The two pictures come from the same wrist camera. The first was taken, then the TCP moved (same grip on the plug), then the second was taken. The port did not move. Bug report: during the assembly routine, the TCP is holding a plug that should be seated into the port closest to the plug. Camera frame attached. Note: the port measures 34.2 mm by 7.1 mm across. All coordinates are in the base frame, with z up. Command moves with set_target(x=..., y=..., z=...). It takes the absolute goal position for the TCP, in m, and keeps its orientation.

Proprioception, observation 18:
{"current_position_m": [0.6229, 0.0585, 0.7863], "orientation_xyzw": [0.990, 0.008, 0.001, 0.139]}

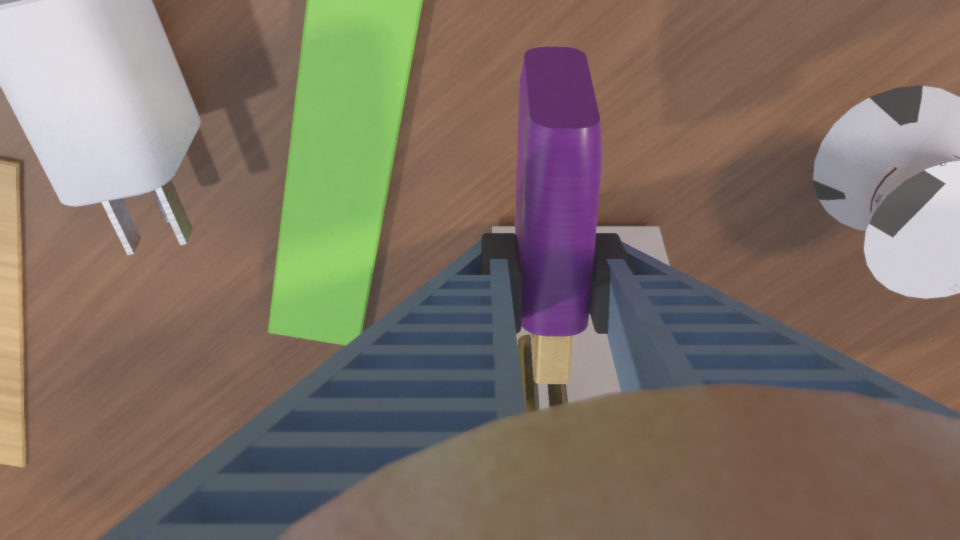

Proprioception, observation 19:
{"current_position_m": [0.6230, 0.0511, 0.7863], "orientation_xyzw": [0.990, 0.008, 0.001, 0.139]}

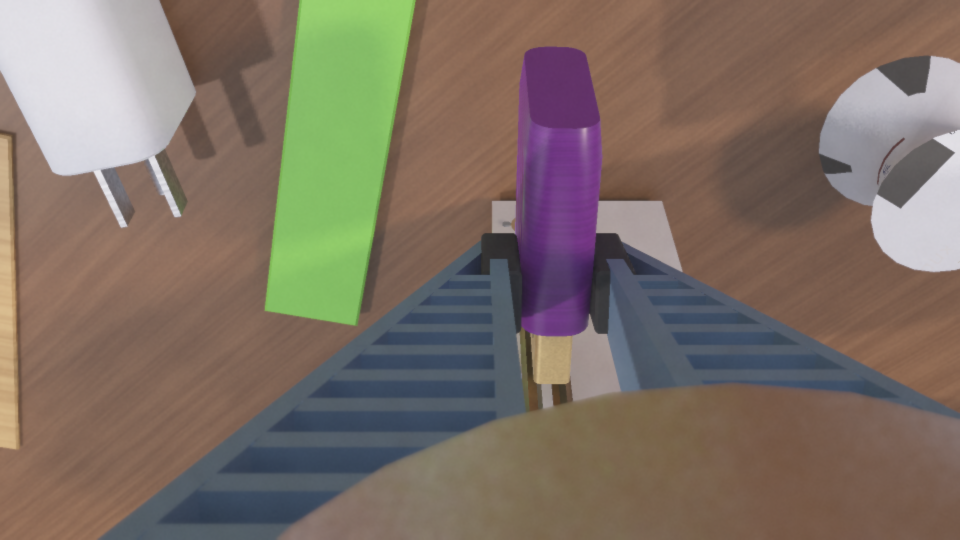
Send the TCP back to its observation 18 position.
set_target(x=0.6229, y=0.0585, z=0.7863)
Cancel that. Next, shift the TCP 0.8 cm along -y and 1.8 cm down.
set_target(x=0.6230, y=0.0431, z=0.7683)
